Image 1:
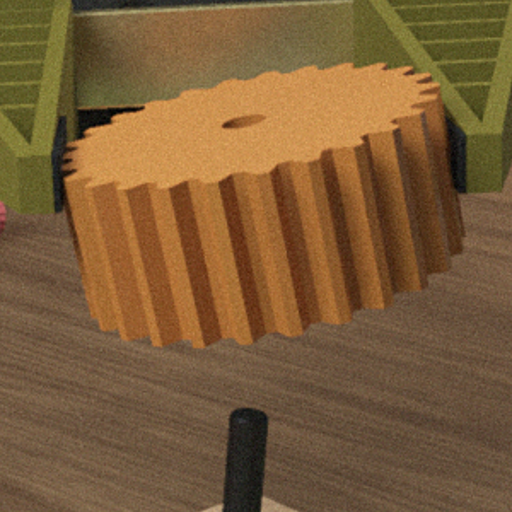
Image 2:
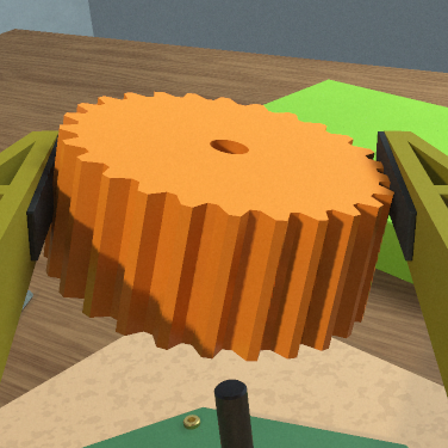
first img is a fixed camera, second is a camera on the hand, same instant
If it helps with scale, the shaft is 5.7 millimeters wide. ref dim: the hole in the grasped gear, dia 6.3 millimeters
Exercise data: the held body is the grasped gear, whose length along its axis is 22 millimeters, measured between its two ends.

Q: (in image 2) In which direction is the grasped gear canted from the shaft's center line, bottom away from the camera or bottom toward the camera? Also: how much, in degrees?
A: 1.1 degrees toward
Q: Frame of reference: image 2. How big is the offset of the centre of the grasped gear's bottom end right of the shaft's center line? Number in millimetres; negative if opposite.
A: -1.6
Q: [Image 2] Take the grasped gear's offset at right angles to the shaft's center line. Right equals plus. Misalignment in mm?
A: -1.6 mm
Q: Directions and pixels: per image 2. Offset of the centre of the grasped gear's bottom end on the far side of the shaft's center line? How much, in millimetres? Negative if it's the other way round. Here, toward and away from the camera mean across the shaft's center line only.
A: 1.6
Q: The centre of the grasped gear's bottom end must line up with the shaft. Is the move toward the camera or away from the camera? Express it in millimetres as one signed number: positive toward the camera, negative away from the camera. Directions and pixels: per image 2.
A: 1.6
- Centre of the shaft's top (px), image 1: (249, 414)
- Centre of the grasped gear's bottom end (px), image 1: (274, 268)
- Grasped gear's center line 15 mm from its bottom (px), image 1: (253, 168)
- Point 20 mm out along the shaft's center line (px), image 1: (259, 282)
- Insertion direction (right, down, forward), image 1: [-0.05, 0.96, 0.27]
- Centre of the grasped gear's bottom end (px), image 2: (206, 269)
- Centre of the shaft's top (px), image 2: (230, 387)
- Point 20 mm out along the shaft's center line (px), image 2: (218, 286)
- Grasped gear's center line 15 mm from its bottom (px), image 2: (221, 186)
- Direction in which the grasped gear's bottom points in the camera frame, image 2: [-0.17, 0.93, 0.32]
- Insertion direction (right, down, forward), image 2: [0.10, 0.93, 0.36]
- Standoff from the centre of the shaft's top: 22.5 mm
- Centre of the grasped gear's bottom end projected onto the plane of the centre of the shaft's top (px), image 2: (220, 383)
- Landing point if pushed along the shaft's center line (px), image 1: (262, 418)
